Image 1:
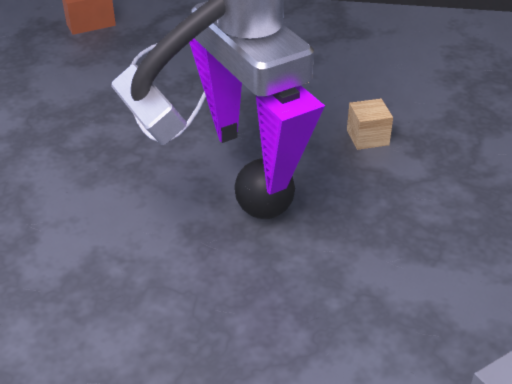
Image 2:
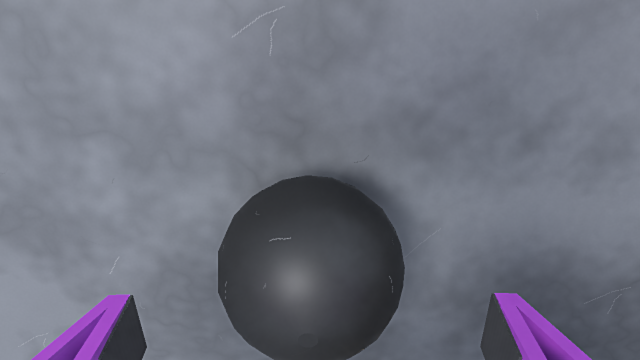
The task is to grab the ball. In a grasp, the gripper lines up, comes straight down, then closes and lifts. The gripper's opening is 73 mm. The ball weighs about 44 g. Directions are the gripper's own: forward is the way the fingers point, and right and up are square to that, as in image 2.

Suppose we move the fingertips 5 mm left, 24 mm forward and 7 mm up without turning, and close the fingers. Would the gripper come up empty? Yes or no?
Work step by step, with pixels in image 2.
Open fingertips: [146, 228] and [440, 227]
Their height above the table: 34 mm
Way in: clear.
The fingers overlap it by 15 mm from their tips.
They meet a corner or a slope.
That's too steep for friction to hold.
Answer: Yes
